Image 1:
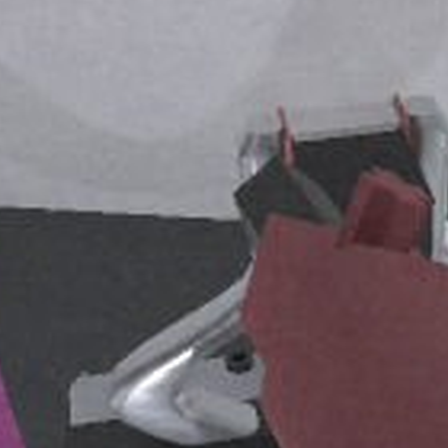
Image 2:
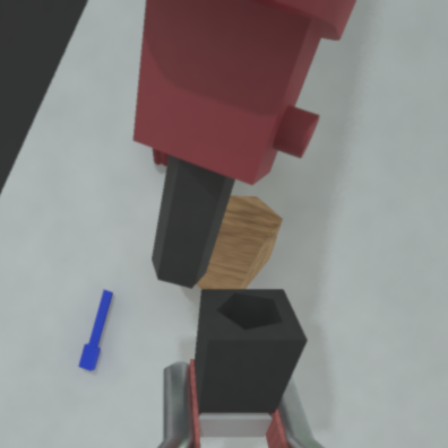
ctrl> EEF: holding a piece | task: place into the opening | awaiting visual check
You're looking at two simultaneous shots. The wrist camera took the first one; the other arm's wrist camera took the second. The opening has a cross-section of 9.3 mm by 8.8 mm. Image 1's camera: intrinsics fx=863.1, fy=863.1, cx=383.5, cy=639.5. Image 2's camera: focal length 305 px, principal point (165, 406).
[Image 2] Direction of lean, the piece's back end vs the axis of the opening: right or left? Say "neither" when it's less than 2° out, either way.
right
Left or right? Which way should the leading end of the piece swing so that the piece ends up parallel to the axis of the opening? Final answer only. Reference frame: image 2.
right
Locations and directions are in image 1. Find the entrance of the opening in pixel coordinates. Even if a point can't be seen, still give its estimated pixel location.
(376, 264)
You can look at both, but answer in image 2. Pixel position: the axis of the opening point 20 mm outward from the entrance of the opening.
(296, 120)
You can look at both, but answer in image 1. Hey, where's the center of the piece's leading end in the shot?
(275, 202)
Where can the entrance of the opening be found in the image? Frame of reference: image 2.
(250, 310)
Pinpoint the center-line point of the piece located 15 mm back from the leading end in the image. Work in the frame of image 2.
(205, 155)
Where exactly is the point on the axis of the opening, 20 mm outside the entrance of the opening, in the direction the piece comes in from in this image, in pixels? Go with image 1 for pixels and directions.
(416, 379)
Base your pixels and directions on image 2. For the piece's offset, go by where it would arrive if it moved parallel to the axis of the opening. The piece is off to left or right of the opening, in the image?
Left
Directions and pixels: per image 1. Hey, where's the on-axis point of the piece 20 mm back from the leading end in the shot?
(349, 313)
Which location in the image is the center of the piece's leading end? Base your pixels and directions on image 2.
(177, 273)
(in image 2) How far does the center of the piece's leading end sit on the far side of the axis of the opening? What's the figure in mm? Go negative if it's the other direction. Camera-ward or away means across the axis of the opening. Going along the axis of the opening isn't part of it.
6.9
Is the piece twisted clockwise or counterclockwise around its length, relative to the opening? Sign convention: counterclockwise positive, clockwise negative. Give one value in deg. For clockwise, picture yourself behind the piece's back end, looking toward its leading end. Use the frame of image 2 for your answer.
-25
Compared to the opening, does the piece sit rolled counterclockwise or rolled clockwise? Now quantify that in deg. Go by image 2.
25° clockwise
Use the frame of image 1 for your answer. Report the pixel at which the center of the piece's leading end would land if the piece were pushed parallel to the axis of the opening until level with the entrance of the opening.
(274, 197)
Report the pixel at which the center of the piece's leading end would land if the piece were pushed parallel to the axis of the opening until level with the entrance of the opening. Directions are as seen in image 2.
(177, 279)
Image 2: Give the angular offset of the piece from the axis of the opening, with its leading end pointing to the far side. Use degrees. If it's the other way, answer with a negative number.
-2
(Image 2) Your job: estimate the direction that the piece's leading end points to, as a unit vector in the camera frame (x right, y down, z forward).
[-0.20, 0.62, 0.76]
